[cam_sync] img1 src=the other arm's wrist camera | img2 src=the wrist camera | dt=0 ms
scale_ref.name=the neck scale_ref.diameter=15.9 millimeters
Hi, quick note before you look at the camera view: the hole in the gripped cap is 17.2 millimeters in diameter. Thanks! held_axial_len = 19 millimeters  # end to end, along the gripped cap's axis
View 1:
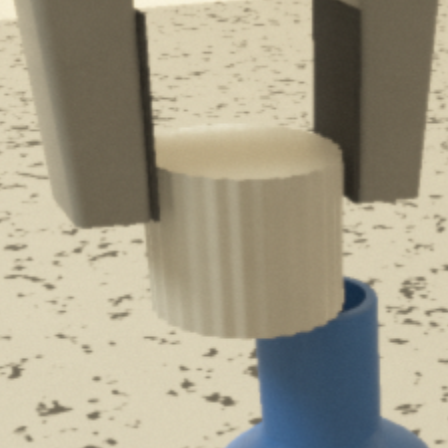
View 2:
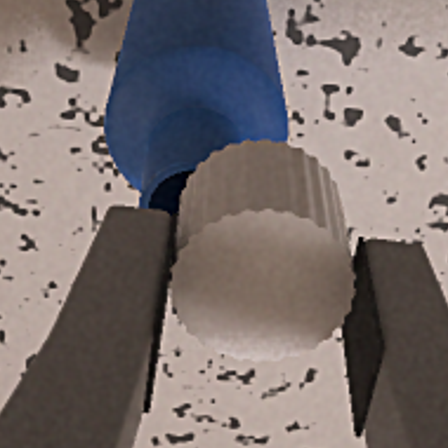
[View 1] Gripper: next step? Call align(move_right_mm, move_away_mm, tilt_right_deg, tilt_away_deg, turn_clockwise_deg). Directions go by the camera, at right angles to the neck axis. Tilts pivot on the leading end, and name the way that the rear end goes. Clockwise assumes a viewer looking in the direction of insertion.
align(8.2, 4.8, -2, -1, 0)
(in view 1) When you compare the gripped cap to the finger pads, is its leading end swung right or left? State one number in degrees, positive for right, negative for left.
1
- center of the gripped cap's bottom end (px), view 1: (248, 301)
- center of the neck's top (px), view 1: (314, 295)
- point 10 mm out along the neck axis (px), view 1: (310, 219)
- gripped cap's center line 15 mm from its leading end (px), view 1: (242, 180)
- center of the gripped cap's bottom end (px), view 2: (260, 211)
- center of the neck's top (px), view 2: (194, 209)
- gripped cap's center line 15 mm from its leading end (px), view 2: (262, 272)
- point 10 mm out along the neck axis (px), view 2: (192, 248)
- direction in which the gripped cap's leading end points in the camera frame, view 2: [-0.01, -0.44, 0.90]
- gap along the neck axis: 1.6 mm
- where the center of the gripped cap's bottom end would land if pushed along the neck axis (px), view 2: (260, 205)
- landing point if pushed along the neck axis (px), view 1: (249, 313)
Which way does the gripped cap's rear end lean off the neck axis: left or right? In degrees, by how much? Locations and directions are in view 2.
left, 2 deg
